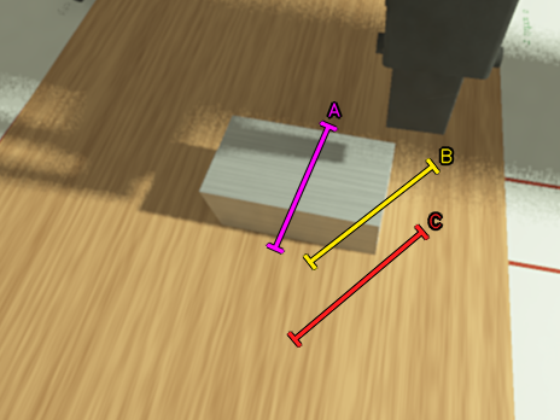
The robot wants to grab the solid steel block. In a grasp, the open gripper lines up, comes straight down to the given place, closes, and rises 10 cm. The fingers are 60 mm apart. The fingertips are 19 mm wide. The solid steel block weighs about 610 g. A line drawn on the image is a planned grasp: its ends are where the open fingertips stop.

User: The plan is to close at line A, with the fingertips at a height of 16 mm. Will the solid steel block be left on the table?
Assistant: No.
